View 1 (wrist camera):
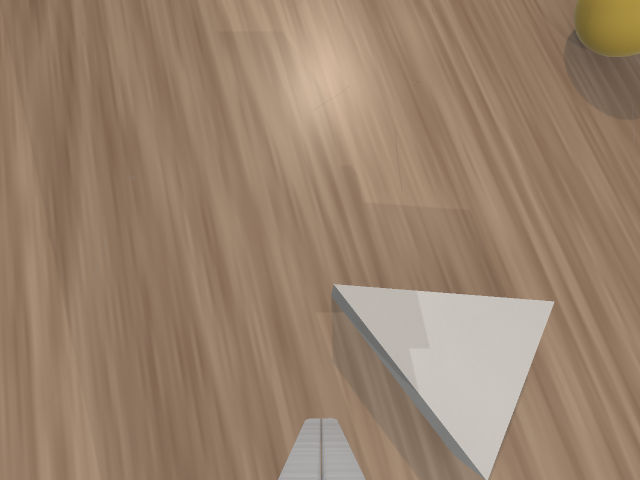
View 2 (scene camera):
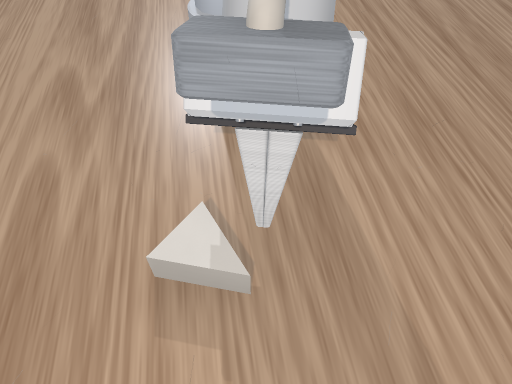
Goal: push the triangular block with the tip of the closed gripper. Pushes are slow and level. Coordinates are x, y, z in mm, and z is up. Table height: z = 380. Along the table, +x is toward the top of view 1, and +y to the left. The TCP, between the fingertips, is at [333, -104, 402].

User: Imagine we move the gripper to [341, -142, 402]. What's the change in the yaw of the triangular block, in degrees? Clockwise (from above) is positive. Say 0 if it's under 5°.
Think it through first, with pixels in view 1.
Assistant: The push goes from [321, 424] to [448, 395].
In view 1, it goes mostly right.
The center of mass is at [443, 350]. Projected to the push's height, it's at [451, 350].
The push's line passes below the center of mass.
Pushing right, below the center of mass, turns it counterclockwise.
Answer: -20

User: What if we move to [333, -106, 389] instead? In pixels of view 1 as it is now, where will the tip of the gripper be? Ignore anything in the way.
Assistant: [325, 417]
